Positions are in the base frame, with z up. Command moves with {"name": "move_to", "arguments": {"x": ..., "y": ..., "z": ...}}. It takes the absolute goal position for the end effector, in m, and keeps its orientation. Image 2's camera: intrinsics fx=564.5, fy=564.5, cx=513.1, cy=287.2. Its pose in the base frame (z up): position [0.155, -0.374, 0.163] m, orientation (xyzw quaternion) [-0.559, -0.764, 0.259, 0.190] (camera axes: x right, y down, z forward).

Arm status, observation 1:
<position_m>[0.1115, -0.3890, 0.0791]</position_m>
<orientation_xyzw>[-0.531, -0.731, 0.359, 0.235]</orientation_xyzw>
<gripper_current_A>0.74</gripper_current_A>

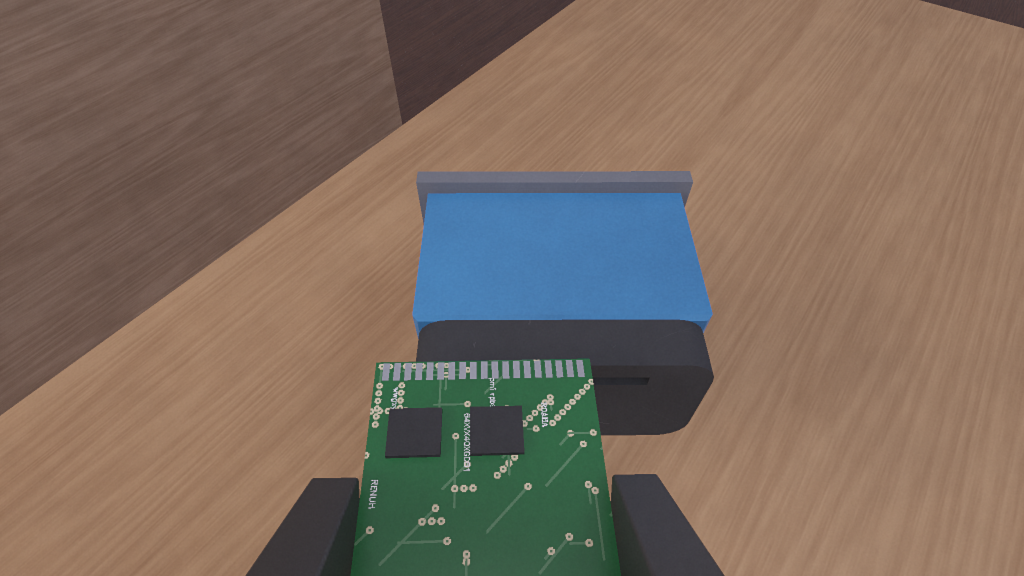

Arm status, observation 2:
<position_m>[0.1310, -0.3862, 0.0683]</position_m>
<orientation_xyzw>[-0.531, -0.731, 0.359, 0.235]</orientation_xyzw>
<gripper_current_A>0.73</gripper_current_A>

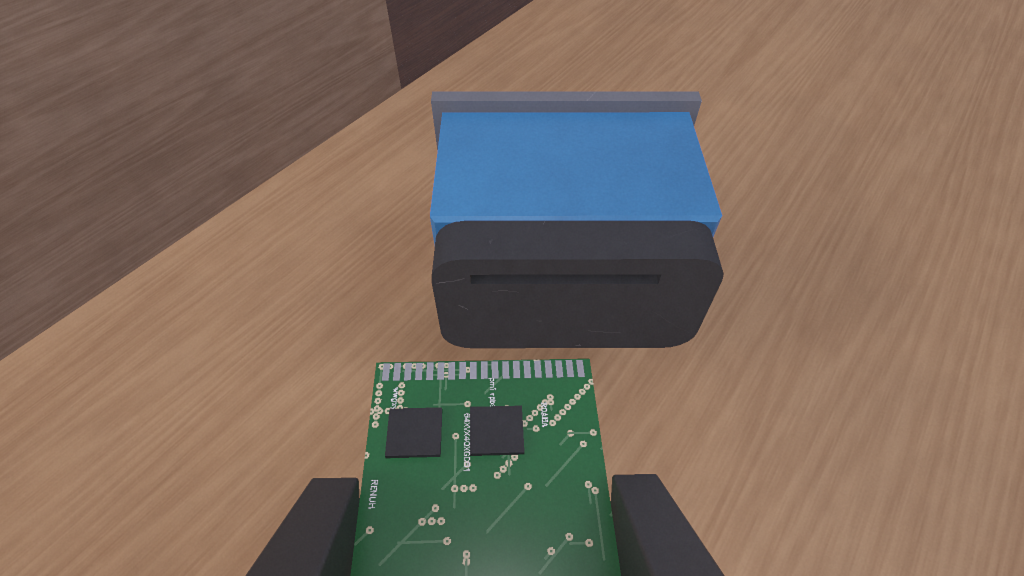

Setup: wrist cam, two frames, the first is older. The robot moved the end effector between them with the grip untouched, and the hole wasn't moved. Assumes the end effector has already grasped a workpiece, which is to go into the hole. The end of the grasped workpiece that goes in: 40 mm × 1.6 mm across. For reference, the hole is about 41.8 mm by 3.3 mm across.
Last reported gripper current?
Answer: 0.73 A
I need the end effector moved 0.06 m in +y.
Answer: {"name": "move_to", "arguments": {"x": 0.1310, "y": -0.3262, "z": 0.0683}}
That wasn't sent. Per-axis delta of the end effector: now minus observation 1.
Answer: [0.0195, 0.0028, -0.0108]
